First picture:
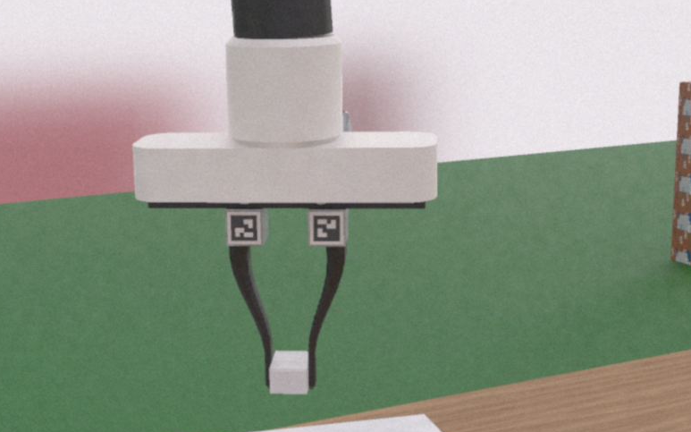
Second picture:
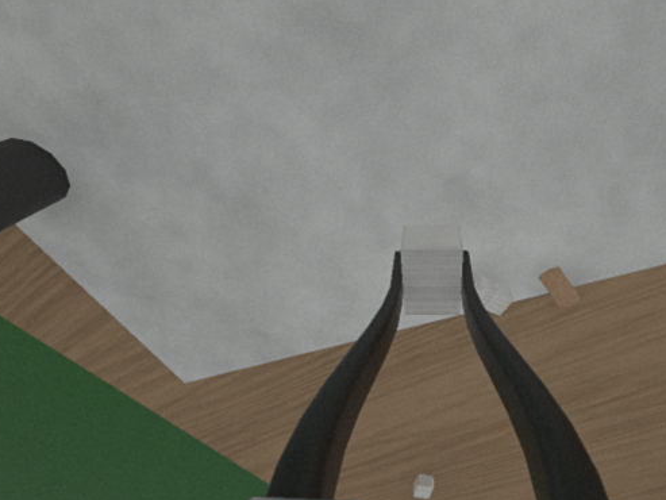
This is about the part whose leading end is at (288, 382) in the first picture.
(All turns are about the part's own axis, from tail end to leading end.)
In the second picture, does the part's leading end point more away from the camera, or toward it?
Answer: away

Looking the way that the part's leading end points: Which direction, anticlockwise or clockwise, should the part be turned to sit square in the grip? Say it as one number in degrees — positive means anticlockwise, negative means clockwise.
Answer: 0

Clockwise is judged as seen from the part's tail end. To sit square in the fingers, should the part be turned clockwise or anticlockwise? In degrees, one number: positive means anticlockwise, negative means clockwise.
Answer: 0
